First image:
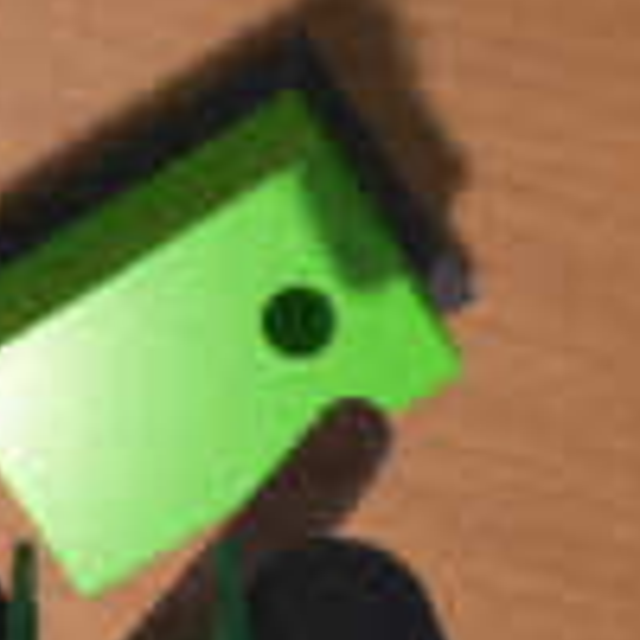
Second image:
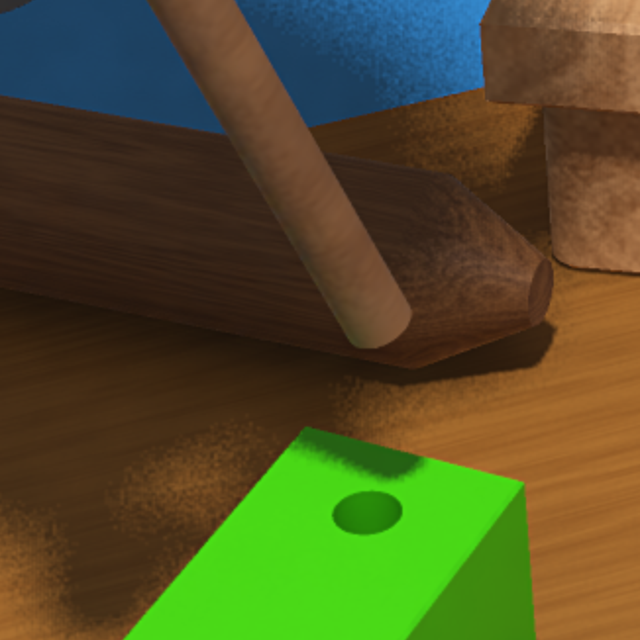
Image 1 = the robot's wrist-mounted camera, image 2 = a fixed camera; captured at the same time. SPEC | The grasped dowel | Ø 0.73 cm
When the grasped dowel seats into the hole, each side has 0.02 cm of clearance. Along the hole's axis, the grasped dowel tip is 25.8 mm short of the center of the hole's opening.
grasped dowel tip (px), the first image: [354, 436]
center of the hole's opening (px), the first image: [298, 322]
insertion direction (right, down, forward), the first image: [0.06, -0.11, 0.99]
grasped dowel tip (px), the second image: [379, 323]
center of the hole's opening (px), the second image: [367, 512]
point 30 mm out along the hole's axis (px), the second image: [343, 288]
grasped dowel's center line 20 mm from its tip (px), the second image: [301, 189]
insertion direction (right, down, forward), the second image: [0.07, 0.80, 0.60]
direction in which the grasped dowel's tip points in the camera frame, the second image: [0.37, 0.65, 0.66]
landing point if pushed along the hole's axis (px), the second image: [398, 515]
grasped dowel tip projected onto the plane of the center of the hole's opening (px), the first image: [324, 345]
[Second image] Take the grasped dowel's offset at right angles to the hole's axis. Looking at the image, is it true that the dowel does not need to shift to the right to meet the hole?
Yes
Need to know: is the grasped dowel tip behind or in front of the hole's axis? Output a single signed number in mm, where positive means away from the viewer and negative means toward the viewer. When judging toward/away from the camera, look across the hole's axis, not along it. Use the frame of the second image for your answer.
-1.0
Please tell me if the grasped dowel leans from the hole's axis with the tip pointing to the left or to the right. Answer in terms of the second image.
right
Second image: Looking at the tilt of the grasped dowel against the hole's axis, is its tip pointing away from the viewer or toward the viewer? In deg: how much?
6.3° away
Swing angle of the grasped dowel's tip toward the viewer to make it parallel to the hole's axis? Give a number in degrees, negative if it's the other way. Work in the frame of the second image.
6.3
